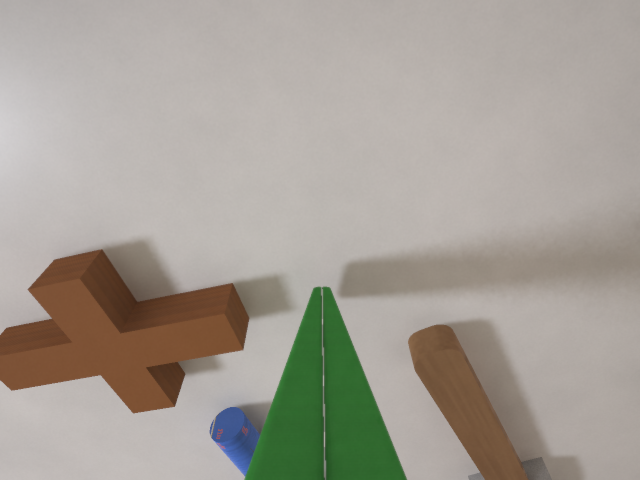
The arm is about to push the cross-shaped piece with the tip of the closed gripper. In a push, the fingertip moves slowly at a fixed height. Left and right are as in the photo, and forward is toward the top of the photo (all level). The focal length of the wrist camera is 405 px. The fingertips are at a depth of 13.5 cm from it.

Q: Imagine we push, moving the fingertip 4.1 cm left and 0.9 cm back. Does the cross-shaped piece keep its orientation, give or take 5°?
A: Yes
